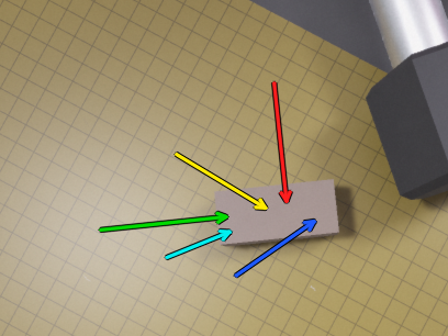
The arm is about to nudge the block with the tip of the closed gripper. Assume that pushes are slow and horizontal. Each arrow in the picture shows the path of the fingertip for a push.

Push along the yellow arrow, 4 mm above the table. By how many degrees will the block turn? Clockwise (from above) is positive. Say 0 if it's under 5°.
-21
